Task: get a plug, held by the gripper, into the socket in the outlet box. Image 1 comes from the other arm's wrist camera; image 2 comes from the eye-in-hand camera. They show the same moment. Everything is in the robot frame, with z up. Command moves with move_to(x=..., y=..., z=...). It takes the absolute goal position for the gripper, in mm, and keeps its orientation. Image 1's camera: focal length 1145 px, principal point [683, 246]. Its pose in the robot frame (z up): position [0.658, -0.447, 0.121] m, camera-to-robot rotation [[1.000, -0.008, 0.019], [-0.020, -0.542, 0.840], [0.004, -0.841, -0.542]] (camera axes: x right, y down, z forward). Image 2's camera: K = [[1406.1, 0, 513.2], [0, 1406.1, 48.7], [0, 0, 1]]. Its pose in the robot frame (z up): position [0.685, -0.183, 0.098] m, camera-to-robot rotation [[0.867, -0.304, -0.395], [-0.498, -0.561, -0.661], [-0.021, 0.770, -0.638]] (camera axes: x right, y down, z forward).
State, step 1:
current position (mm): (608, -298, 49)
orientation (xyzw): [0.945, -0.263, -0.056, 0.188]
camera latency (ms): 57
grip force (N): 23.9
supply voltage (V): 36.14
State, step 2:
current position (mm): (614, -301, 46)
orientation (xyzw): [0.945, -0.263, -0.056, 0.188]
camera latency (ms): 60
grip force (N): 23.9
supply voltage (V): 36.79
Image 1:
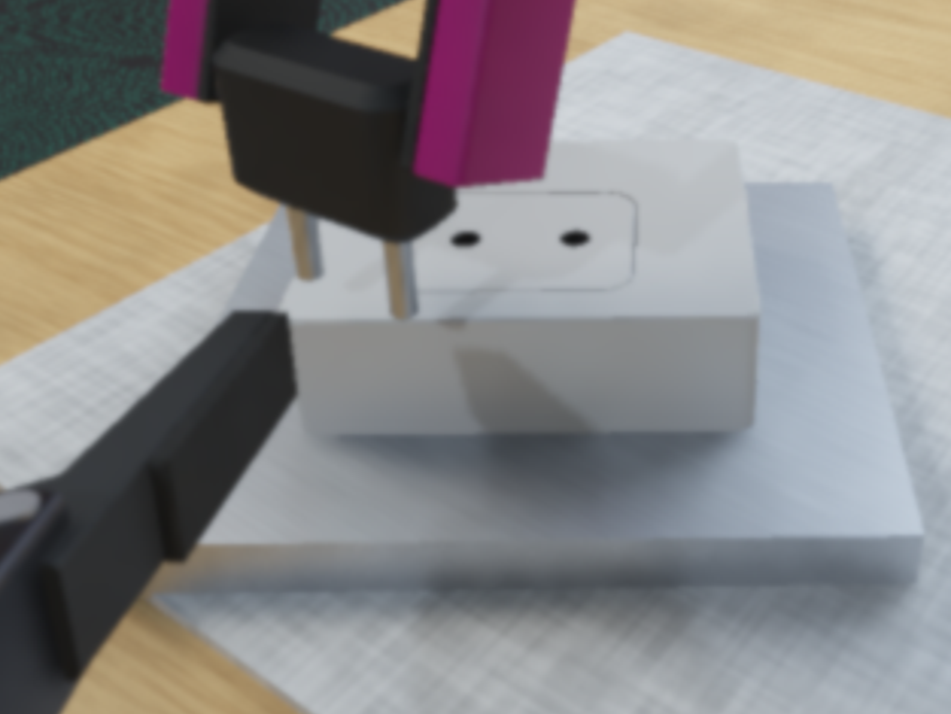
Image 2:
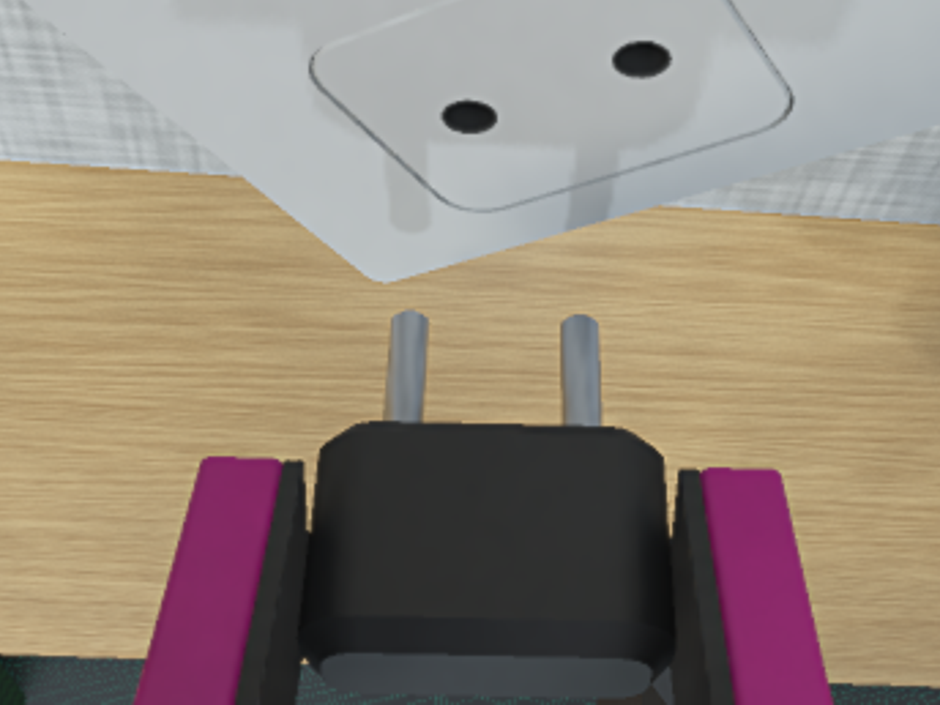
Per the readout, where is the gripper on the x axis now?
614

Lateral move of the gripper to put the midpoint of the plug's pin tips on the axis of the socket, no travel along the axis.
move_to(x=636, y=-275, z=46)
